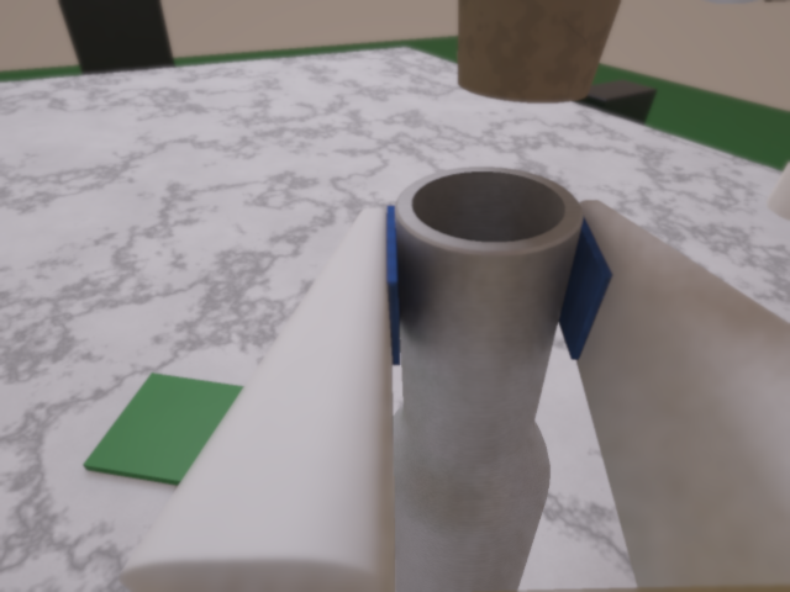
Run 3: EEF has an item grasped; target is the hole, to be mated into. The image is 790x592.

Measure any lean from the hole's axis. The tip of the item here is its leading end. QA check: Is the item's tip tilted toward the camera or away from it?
The tip is tilted 2° toward the camera.
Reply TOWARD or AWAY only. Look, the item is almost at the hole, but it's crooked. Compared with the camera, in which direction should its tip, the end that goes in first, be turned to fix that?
AWAY
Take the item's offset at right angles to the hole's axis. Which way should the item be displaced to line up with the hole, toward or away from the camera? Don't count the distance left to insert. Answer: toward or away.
toward
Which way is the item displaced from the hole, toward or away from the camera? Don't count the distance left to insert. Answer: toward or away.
away
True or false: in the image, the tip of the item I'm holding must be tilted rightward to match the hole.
True
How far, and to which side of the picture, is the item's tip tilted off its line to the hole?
3° to the left
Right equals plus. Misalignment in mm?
2.9 mm
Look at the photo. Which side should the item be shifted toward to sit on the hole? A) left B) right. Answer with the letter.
A
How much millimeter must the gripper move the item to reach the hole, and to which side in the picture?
2.9 mm to the left
